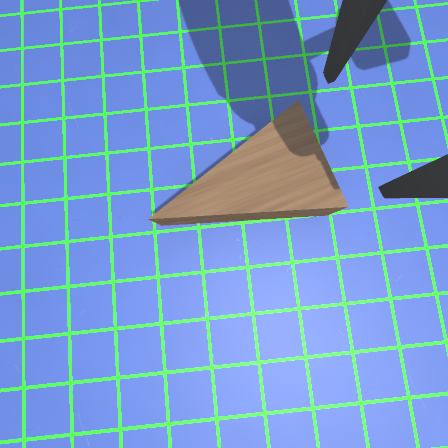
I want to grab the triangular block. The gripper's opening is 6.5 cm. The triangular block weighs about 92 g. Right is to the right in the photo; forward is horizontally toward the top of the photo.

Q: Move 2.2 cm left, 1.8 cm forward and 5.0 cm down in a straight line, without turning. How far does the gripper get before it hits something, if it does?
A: About 3.1 cm
